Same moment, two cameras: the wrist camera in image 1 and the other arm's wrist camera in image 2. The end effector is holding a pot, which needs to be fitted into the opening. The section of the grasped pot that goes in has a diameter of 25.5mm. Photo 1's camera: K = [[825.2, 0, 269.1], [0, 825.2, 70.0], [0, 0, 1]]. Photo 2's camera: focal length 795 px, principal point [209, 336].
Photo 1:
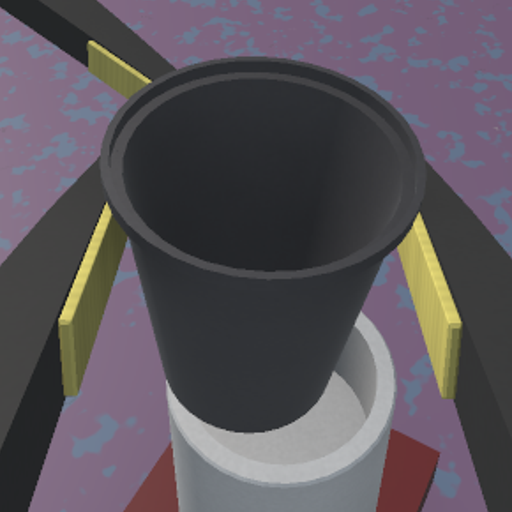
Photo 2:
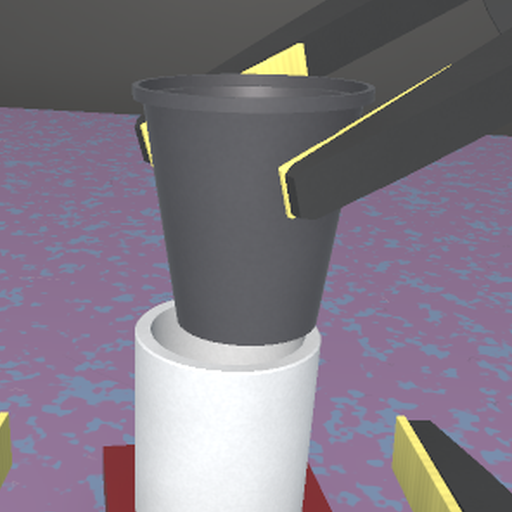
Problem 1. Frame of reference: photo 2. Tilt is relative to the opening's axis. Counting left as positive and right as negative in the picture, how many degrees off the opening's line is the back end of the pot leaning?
2°

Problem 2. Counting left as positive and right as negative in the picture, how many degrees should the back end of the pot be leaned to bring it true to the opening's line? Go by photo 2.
-2°

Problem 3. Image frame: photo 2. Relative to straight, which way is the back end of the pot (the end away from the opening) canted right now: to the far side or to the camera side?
Far side

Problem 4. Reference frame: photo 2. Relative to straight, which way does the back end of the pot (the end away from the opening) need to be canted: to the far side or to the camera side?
Camera side

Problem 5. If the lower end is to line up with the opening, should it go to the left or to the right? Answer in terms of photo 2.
Left

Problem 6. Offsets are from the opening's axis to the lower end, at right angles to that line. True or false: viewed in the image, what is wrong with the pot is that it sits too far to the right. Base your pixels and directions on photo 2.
True

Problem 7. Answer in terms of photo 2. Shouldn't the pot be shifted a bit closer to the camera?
No

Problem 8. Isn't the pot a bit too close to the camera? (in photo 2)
Yes
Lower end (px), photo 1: [247, 353]
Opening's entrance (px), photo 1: [281, 371]
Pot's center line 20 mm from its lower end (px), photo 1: [255, 265]
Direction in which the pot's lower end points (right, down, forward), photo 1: [-0.07, 0.80, 0.59]
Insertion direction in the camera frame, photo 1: [-0.01, 0.80, 0.60]
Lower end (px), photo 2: [246, 318]
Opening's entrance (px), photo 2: [227, 329]
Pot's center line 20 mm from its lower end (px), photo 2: [249, 211]
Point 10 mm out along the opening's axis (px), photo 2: [230, 280]
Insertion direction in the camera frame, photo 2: [-0.04, 0.90, 0.43]
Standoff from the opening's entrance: 4.4 mm
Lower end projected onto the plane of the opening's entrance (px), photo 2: [245, 339]
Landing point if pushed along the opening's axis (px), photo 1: [247, 370]
